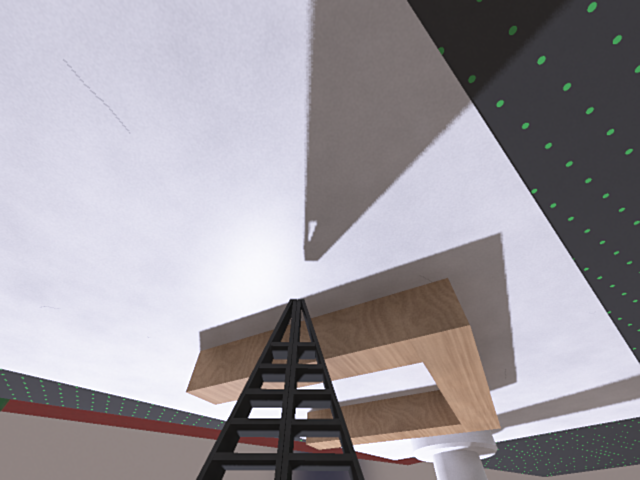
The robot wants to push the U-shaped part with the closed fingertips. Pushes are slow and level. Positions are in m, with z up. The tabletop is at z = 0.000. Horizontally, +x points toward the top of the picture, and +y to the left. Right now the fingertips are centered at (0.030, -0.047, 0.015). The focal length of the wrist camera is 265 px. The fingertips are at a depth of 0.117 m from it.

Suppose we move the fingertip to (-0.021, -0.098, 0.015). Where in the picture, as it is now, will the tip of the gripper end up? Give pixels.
(391, 357)

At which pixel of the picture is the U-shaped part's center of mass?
(385, 388)

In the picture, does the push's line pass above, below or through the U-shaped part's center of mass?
Above it

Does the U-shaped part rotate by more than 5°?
Yes.
